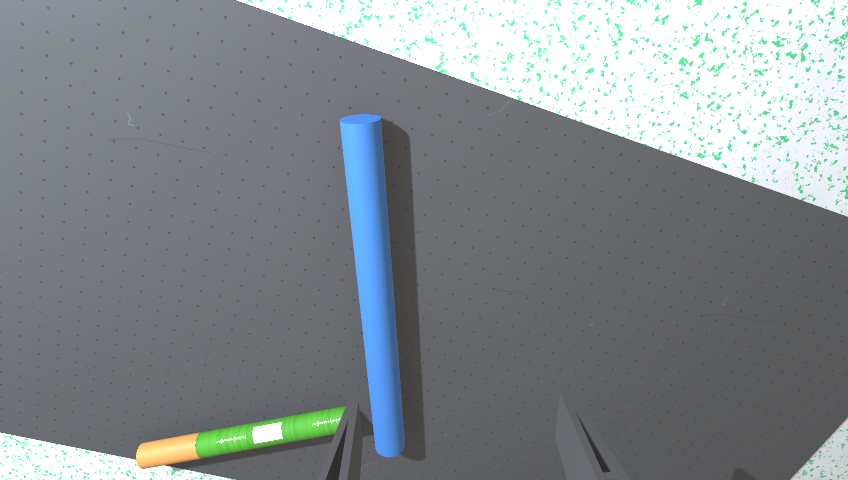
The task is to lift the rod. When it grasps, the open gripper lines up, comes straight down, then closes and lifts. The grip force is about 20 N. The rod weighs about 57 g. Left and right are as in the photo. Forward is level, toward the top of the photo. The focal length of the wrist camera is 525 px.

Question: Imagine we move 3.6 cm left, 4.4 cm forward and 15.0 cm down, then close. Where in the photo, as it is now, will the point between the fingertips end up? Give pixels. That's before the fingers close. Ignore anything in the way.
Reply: (359, 113)

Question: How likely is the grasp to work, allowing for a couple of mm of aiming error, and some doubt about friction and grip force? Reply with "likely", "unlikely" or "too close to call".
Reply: likely

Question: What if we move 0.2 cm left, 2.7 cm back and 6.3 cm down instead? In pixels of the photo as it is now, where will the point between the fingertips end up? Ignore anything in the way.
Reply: (437, 348)

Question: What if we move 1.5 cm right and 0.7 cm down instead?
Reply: (513, 398)

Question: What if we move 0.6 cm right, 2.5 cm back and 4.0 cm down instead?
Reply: (463, 386)

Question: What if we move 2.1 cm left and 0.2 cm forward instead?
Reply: (379, 413)
